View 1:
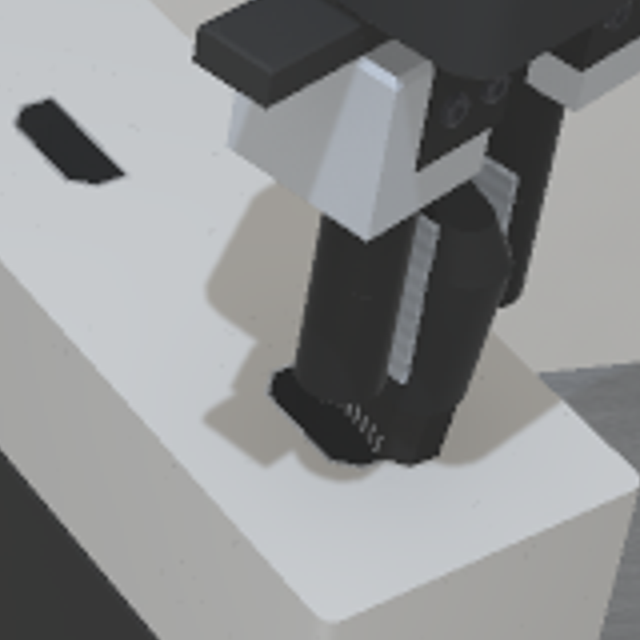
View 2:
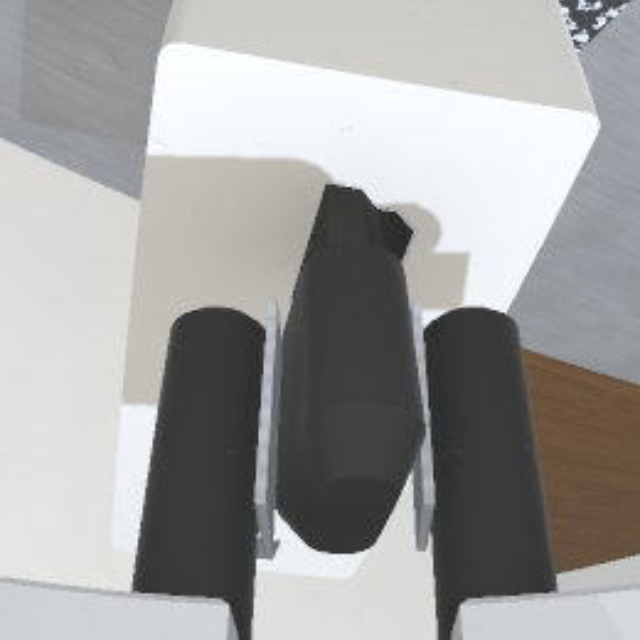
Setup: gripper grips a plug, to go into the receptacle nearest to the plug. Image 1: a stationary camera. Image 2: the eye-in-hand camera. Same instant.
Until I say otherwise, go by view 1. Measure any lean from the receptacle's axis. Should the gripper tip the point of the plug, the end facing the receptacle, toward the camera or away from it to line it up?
Toward the camera
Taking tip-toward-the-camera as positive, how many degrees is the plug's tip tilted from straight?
-6 degrees
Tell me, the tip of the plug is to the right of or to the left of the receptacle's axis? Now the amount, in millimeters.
7.0 mm right
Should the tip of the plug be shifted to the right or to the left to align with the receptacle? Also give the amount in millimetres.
7.0 mm left
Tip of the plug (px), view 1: (373, 412)
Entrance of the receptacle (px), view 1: (323, 416)
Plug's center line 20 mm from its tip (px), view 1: (405, 318)
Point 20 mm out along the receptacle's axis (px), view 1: (343, 310)
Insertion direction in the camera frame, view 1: [-0.15, 0.84, 0.53]
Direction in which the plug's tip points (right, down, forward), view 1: [-0.23, 0.76, 0.61]
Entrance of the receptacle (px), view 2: (371, 261)
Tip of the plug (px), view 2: (336, 246)
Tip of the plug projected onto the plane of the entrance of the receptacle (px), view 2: (336, 238)
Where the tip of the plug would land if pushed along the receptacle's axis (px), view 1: (372, 420)
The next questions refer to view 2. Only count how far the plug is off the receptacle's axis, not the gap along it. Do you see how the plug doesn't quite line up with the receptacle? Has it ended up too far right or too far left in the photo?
It's ended up too far left.
